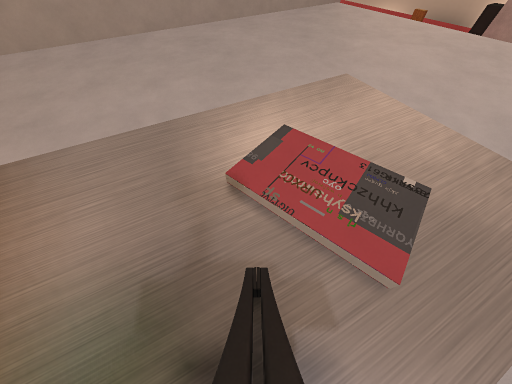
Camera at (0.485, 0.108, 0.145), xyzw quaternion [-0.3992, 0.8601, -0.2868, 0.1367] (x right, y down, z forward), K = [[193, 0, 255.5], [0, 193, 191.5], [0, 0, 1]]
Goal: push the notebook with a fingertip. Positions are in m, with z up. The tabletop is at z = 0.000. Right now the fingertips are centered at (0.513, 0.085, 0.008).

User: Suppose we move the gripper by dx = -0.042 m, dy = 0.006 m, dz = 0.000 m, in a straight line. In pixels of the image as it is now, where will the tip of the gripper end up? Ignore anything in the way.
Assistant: (296, 336)

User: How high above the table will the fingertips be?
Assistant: 0.008 m

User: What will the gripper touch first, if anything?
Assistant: Nothing

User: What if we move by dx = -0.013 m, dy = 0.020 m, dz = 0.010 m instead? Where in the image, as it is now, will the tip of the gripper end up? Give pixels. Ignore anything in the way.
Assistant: (244, 306)

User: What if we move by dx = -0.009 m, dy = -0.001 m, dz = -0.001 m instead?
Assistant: (266, 280)
